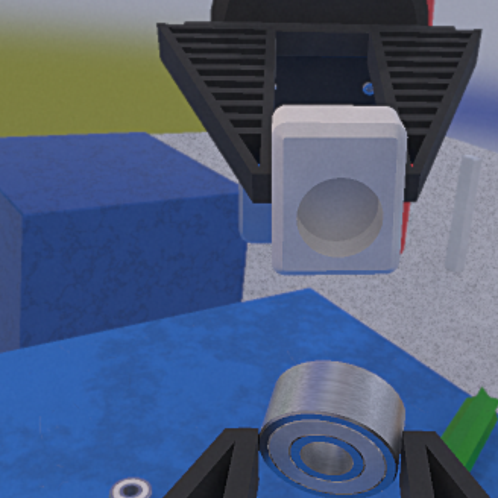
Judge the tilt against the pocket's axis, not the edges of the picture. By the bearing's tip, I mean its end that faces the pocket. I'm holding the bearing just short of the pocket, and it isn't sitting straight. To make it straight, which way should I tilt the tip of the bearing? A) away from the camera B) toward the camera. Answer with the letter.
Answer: A
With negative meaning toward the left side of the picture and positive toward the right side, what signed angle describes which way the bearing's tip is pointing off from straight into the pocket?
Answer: +17°
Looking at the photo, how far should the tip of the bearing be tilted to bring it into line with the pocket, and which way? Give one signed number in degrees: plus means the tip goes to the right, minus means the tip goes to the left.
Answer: -17°
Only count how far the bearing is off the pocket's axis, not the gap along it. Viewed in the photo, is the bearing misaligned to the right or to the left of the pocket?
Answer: Left
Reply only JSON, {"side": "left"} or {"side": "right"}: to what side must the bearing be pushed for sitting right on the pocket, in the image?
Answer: {"side": "right"}
